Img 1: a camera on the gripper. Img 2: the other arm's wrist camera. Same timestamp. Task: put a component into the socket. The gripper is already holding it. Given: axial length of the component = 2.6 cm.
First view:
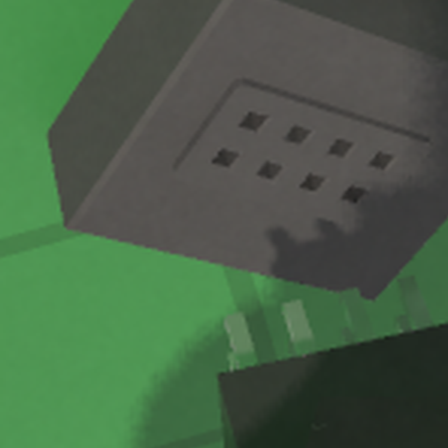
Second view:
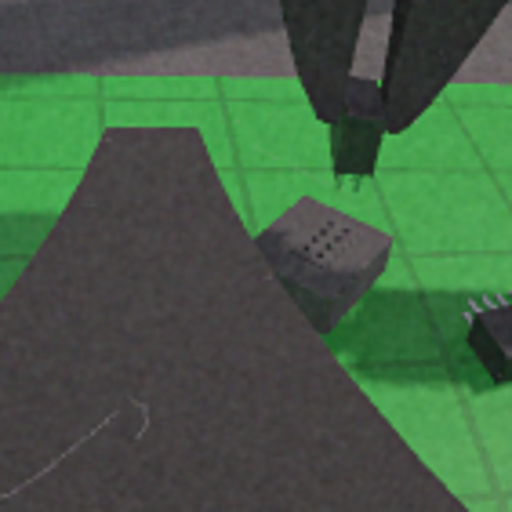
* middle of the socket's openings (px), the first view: (305, 161)
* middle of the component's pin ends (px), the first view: (321, 319)
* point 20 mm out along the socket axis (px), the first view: (358, 319)
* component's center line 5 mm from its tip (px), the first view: (336, 363)
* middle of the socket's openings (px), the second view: (325, 239)
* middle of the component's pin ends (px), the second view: (344, 174)
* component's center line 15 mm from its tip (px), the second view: (354, 131)
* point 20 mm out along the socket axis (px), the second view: (336, 184)
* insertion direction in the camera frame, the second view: [-0.05, 0.82, 0.57]
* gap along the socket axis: 21.1 mm
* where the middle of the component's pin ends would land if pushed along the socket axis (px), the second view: (332, 232)
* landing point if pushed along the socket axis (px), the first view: (268, 150)
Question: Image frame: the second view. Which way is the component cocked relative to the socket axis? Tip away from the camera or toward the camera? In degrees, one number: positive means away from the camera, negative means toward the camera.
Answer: 1
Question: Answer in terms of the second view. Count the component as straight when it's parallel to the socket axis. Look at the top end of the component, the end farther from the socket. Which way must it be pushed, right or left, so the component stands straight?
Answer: Left
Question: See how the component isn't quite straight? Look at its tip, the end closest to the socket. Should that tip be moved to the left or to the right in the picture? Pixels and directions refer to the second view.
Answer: Right
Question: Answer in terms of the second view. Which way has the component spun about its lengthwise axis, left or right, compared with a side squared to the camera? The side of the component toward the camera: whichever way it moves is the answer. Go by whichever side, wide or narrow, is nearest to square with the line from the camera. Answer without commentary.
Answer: right
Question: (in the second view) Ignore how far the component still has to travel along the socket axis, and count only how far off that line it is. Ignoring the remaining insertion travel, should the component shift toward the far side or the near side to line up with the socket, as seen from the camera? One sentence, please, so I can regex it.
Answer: It should shift toward the near side.
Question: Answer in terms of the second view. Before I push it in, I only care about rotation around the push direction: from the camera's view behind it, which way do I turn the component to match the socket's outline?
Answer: Clockwise
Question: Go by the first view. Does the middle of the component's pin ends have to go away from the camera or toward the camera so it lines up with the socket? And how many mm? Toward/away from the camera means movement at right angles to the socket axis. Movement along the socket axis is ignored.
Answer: 3.1 mm away
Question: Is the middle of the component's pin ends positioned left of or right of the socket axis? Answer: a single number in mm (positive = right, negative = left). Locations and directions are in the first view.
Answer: -3.1
